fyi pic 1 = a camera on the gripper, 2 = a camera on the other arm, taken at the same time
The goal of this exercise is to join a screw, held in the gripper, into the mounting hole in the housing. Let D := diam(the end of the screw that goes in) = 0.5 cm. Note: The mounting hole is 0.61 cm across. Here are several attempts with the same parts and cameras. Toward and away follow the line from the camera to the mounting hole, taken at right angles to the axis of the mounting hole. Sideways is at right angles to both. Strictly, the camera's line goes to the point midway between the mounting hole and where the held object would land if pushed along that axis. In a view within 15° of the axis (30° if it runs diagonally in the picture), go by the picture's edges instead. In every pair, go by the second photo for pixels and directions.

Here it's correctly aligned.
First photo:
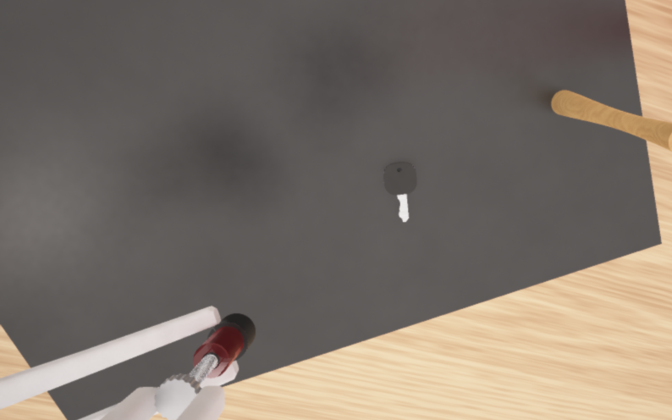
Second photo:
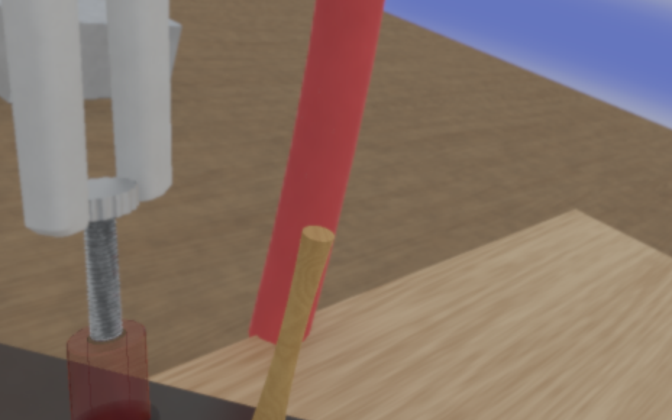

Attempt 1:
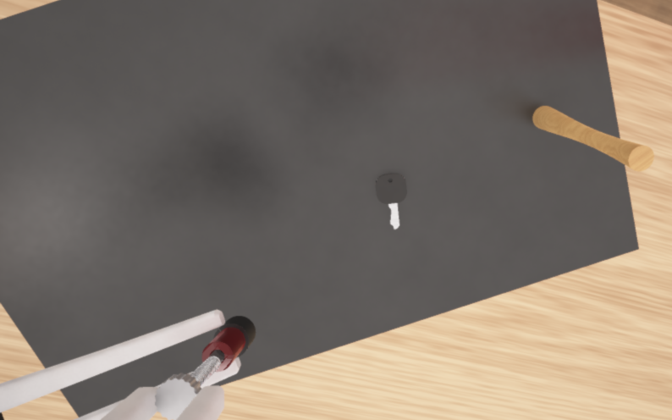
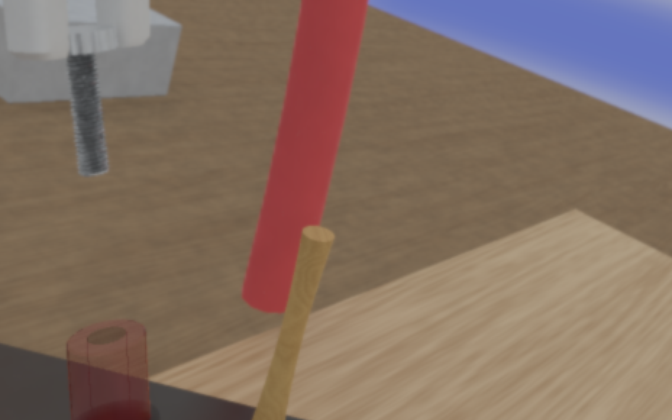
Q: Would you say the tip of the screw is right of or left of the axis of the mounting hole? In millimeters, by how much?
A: Left, 0.4 mm
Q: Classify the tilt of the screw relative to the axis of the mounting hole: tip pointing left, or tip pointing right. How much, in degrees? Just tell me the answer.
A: Right, 3°
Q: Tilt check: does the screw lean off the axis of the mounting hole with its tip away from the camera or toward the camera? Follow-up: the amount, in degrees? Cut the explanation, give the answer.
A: Away, 1°

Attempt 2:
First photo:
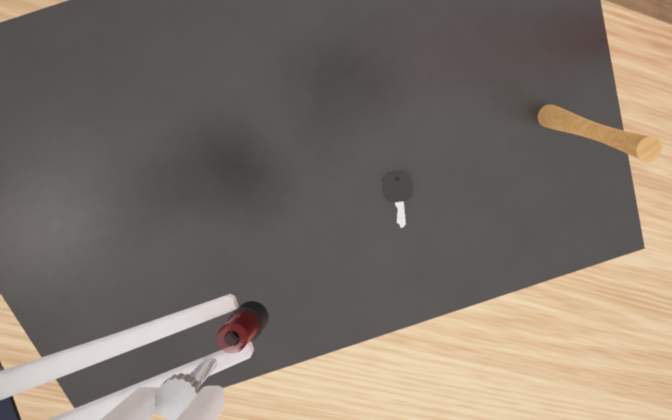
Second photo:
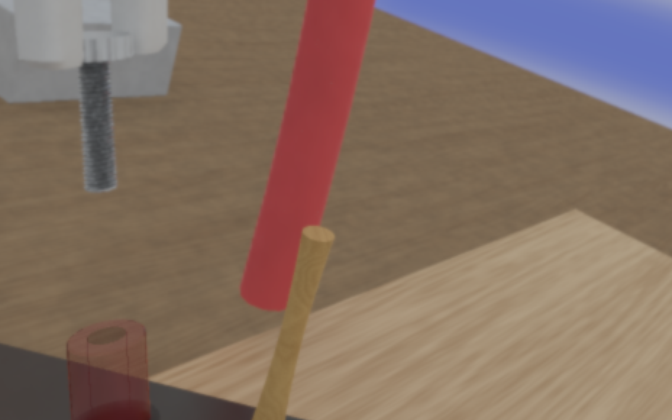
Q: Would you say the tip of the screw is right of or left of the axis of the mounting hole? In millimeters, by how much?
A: Right, 0.5 mm
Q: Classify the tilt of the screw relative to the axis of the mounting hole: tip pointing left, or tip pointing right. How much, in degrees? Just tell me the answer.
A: 0°
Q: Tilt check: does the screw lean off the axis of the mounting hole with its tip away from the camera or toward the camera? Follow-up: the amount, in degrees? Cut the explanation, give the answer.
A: 0°
